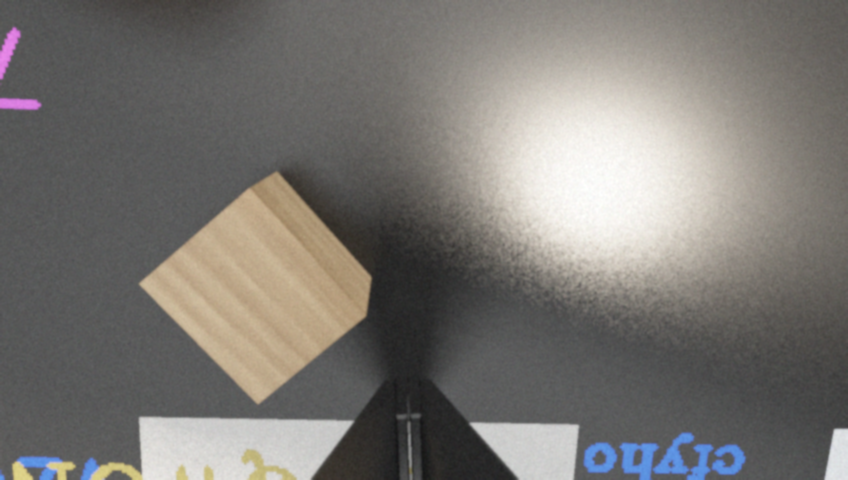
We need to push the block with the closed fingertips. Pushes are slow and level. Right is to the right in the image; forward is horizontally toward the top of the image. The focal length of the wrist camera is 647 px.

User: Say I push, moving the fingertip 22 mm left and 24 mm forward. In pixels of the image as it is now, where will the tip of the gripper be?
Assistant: (302, 302)

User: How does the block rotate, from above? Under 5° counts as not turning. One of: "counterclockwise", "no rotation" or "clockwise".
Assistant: no rotation

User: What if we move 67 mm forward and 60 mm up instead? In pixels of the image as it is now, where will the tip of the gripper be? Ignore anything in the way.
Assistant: (415, 73)

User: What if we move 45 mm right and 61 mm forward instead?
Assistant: (635, 115)
